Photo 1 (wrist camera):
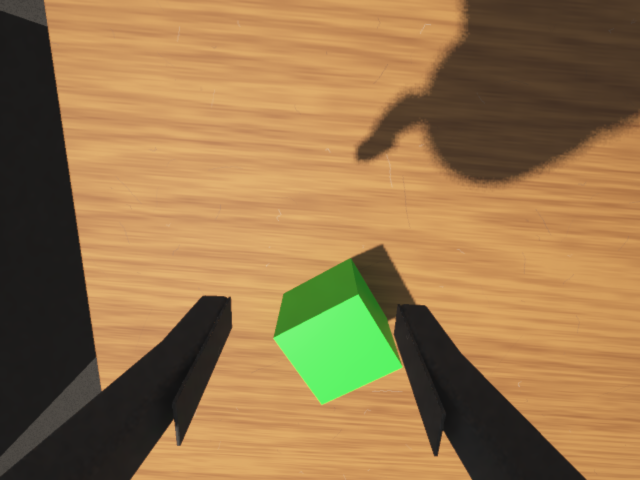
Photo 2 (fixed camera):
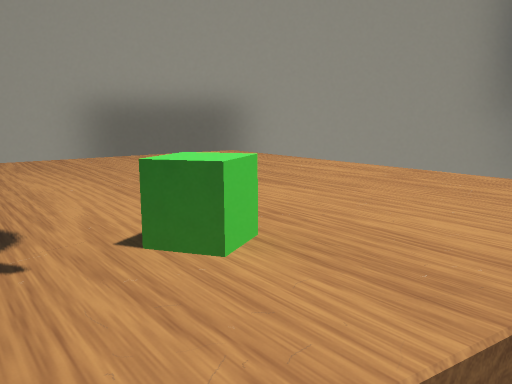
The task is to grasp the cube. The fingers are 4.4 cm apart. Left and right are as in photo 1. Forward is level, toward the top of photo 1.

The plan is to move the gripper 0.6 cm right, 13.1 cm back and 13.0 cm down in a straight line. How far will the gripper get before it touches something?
About 12.1 cm
